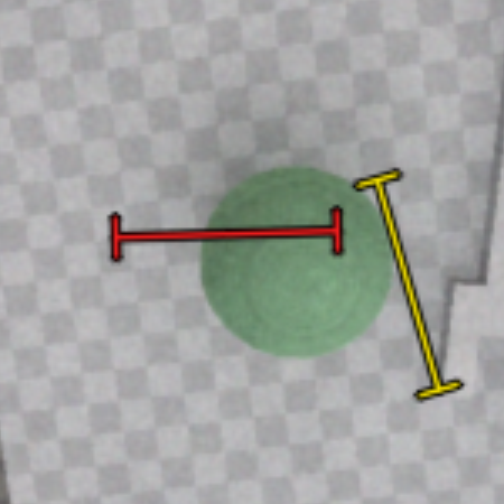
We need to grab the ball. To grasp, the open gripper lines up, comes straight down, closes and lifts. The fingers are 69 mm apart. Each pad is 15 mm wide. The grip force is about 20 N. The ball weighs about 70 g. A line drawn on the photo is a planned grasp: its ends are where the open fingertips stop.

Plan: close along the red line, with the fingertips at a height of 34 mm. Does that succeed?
No
